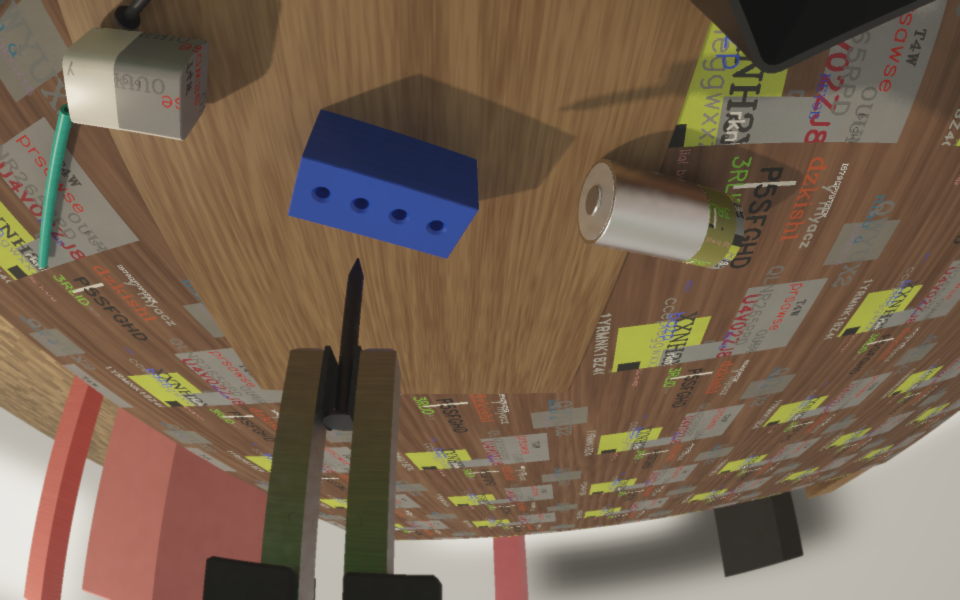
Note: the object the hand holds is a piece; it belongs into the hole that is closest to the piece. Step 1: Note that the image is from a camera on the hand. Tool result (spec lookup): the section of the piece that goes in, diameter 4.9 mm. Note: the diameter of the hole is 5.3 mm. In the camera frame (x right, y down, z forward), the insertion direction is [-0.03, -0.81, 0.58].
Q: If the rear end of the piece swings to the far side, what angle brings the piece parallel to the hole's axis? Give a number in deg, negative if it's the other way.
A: 1
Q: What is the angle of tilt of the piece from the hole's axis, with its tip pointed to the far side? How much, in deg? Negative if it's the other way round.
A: 1
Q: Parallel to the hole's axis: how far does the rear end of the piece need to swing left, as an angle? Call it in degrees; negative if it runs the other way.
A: 2
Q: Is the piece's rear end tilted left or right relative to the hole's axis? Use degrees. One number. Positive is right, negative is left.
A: 2
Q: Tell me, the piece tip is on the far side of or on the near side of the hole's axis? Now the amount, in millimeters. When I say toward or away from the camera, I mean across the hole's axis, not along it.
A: 0.9 mm to the far side
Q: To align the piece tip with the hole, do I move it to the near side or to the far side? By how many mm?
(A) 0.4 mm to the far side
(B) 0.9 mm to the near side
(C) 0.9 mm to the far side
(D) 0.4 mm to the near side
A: B
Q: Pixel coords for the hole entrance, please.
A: (360, 205)
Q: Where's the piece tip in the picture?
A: (358, 258)
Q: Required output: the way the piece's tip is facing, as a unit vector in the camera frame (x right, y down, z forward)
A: [-0.07, -0.80, 0.59]
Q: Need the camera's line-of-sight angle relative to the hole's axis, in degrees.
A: 44
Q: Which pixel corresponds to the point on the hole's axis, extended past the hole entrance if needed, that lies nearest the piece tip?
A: (351, 255)
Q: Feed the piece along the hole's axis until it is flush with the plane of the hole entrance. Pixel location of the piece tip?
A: (366, 208)
